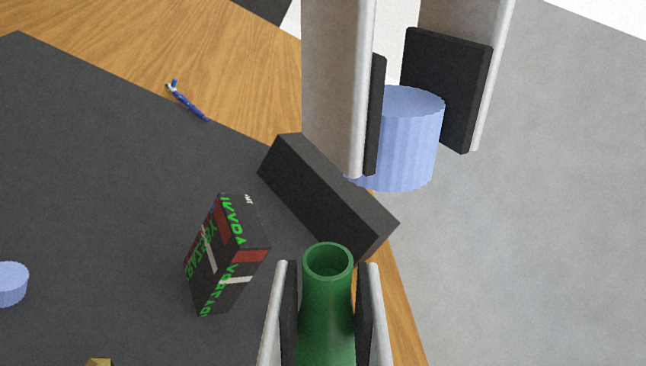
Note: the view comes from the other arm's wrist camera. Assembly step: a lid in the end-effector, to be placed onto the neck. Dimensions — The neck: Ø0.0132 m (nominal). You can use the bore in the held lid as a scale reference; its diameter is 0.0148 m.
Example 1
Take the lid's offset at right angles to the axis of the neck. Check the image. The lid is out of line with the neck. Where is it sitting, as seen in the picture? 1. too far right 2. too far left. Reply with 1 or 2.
1
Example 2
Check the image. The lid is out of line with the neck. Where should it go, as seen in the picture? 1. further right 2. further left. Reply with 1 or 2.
2
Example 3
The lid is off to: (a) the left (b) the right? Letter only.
b
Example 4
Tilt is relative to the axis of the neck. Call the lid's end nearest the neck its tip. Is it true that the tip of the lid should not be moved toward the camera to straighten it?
Yes
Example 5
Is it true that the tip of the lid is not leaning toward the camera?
No
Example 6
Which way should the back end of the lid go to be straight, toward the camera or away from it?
Toward the camera, by 5.4°.
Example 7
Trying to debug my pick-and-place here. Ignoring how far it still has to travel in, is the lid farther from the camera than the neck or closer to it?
Farther
